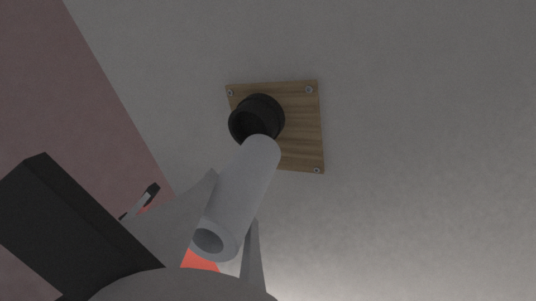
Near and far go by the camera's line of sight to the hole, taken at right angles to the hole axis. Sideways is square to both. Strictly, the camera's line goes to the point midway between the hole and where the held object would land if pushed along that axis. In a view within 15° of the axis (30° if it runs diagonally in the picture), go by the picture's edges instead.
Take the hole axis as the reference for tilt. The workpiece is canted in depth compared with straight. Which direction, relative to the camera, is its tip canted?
Away from the camera
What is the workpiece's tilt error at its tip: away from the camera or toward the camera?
The tip is off by 8° away from the camera.
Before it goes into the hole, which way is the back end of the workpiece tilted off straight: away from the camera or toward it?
The back end is tilted 8° toward the camera.
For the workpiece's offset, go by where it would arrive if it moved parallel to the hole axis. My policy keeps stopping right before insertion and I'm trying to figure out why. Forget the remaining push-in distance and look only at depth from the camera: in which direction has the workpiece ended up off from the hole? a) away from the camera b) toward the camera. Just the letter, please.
a
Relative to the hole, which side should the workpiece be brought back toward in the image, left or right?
Left
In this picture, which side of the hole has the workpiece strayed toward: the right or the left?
It has strayed toward the right.
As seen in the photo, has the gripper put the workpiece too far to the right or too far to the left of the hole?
It has put it too far to the right.
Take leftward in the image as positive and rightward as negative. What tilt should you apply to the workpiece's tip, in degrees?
-3°
